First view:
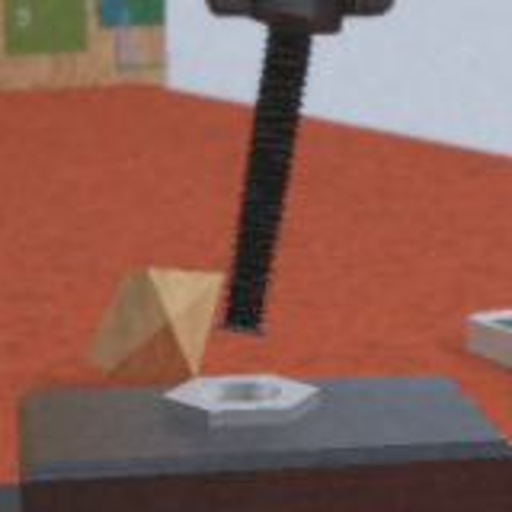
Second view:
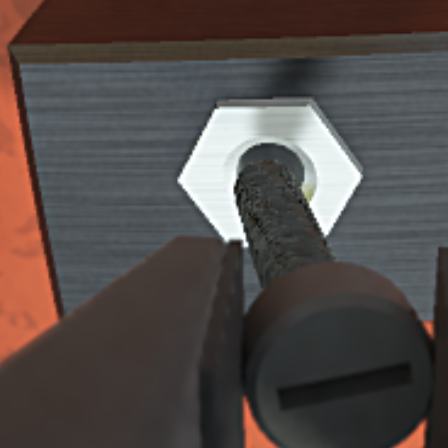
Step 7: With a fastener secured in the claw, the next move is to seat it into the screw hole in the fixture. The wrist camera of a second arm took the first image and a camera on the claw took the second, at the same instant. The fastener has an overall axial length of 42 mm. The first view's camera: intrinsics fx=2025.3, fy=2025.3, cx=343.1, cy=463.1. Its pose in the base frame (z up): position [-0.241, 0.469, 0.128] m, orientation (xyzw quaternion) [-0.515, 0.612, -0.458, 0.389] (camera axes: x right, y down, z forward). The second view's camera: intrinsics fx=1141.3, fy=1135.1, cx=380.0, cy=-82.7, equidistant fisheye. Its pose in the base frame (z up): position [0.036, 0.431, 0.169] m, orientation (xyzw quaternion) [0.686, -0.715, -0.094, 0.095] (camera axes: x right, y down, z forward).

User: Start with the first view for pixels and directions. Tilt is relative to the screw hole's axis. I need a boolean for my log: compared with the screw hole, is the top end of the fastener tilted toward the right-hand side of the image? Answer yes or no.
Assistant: yes
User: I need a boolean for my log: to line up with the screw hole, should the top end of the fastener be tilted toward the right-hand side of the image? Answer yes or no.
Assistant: no
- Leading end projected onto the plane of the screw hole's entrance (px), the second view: [270, 157]
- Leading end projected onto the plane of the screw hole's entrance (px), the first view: [241, 387]
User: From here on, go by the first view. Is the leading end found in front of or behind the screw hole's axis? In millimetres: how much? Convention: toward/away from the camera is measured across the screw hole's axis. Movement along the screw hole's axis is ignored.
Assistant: Behind, 2.4 mm
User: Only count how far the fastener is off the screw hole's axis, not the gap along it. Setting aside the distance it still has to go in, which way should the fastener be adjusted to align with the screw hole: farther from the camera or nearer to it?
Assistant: Nearer
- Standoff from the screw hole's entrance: 6.4 mm
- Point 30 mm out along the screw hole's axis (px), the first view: [236, 128]
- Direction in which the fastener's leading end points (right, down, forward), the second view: [-0.21, -0.04, 0.98]
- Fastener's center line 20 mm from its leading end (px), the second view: [294, 262]
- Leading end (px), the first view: [240, 332]
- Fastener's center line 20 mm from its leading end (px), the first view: [269, 160]
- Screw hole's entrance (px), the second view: [269, 179]
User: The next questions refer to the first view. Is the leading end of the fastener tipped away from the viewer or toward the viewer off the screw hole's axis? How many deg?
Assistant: Toward, 14°
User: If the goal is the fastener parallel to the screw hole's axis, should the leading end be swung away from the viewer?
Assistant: Yes
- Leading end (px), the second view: [265, 189]
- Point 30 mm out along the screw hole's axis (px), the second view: [237, 367]
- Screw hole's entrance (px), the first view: [241, 392]
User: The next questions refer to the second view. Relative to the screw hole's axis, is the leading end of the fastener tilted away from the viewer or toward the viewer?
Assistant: Away
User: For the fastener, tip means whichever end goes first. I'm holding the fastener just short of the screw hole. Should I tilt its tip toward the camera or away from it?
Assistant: Toward the camera.
